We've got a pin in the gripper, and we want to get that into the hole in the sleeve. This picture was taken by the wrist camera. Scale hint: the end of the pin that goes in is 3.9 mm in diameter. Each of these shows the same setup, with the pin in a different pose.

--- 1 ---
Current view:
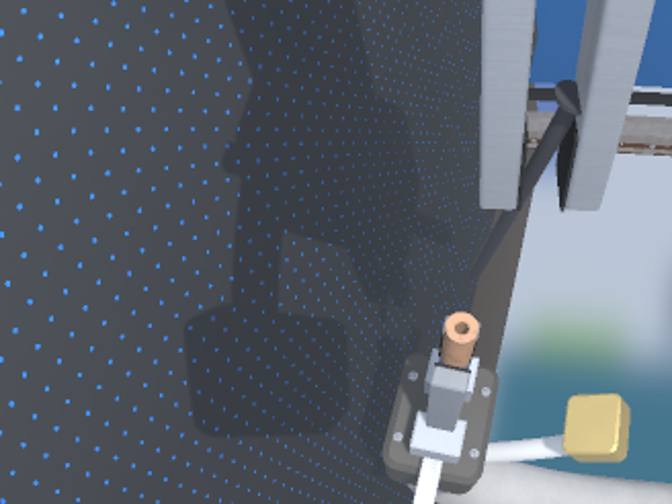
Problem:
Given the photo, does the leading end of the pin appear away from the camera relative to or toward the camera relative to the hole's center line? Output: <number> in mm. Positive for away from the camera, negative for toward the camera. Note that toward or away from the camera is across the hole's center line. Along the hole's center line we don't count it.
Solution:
+3.1
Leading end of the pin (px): (471, 281)

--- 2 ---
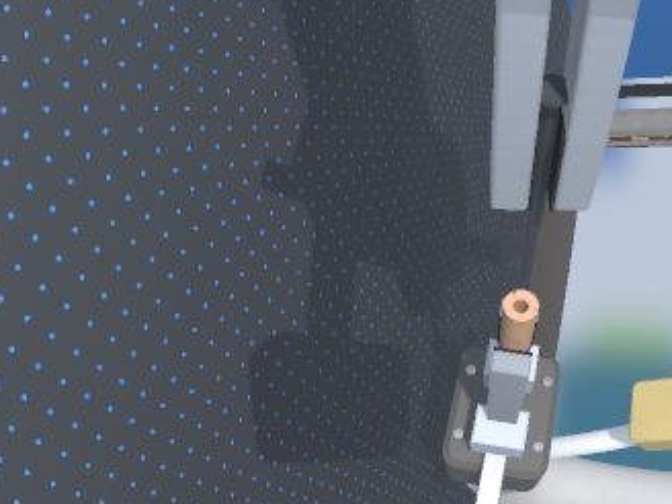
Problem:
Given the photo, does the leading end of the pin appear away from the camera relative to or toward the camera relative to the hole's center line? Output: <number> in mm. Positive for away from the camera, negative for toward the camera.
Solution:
0.0
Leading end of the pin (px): (523, 288)
